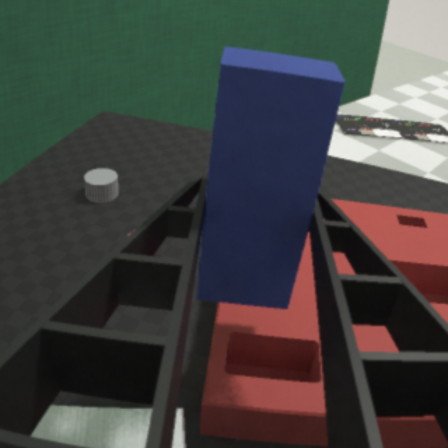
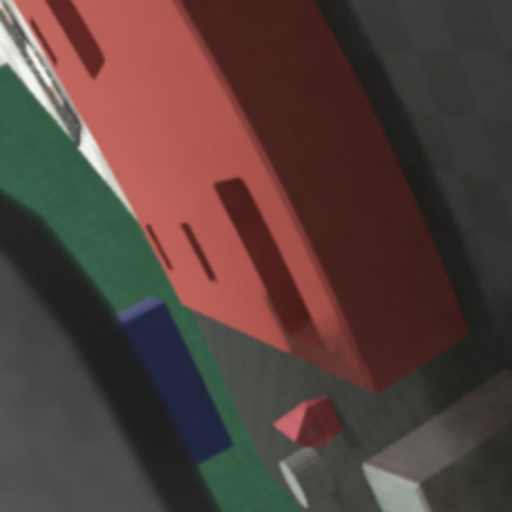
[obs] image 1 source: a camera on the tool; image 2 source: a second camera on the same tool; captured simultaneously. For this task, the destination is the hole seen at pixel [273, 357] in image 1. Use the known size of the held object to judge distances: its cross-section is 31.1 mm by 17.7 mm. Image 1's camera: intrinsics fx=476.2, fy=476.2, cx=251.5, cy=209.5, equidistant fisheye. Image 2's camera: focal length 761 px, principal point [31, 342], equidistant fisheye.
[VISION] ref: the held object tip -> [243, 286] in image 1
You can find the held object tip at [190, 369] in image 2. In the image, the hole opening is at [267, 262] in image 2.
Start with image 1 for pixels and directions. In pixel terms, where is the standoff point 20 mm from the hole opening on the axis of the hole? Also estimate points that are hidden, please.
[282, 318]

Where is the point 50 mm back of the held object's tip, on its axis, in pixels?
[265, 159]

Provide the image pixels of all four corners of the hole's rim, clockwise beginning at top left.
[229, 331], [319, 340], [321, 383], [223, 373]

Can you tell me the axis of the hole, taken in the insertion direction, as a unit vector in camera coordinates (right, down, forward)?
[-0.11, 0.84, 0.54]

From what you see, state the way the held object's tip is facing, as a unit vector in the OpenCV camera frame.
[-0.14, 0.82, 0.55]

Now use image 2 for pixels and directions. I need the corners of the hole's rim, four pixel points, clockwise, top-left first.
[211, 183], [242, 176], [327, 351], [287, 335]

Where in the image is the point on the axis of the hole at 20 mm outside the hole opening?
[172, 316]

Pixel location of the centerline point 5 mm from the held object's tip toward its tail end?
[168, 381]

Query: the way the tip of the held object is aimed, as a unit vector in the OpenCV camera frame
[0.89, -0.46, -0.03]

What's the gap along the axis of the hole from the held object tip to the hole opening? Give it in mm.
20.0 mm

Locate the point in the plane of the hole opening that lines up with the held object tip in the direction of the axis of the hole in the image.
[276, 320]

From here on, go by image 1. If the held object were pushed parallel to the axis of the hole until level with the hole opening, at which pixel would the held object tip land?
[237, 326]

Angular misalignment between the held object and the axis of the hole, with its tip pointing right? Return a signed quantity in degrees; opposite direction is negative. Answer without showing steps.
-1.9

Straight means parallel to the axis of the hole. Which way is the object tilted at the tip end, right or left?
Left

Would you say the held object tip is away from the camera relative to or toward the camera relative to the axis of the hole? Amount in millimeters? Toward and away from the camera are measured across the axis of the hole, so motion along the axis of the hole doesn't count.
Away, 12.1 mm

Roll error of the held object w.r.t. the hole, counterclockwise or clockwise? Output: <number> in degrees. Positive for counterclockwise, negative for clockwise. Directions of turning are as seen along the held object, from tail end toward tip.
2.9

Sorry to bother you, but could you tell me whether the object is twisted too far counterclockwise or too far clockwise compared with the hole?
Counterclockwise
